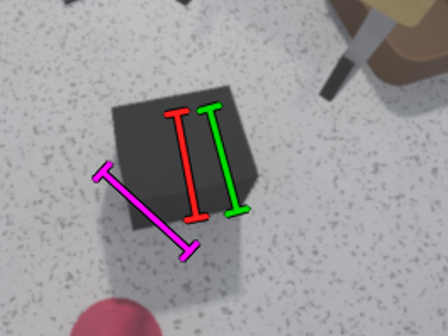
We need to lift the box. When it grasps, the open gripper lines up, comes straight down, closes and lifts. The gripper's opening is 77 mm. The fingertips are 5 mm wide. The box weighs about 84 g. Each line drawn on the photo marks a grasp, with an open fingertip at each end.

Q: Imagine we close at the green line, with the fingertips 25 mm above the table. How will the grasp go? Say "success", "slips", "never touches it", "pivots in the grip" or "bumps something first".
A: success
